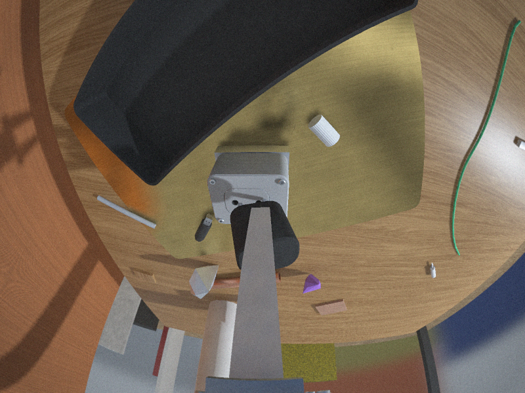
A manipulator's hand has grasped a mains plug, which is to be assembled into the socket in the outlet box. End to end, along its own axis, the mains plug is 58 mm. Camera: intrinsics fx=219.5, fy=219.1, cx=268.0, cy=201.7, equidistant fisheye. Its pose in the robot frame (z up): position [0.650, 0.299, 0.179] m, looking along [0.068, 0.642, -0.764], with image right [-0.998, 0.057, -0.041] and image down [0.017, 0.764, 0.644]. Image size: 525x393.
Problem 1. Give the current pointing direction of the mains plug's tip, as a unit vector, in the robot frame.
[0.27, 0.10, -0.96]

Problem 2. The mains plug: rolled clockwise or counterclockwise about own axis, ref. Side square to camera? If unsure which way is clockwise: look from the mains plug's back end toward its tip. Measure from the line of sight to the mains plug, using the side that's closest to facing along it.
Clockwise

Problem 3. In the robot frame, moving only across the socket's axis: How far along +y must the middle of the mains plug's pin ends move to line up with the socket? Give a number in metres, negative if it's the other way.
0.0036

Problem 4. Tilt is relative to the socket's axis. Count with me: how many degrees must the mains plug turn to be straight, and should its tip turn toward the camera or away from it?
10 degrees, toward the camera.

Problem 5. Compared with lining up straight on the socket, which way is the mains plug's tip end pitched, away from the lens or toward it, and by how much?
Away from the lens, 10°

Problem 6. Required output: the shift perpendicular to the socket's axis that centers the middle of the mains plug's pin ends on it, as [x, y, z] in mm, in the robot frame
[5.1, 3.6, 0.0]

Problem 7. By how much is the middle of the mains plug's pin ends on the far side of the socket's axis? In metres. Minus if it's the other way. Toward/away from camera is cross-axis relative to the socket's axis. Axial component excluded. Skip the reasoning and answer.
-0.0047

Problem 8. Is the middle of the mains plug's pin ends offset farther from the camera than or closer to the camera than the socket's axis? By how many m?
Closer, 0.0047 m

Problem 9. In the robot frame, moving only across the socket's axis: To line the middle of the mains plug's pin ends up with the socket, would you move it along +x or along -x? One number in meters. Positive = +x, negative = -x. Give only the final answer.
0.0051

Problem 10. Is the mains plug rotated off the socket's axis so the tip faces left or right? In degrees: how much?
Left, 14 degrees

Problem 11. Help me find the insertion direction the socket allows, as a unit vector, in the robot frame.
[0.00, 0.00, -1.00]
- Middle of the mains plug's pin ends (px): (252, 202)
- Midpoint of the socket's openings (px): (246, 202)
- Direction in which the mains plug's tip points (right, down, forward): [-0.22, -0.54, 0.81]
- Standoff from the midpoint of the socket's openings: 0.0041 m
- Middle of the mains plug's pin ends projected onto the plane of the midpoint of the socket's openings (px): (252, 199)
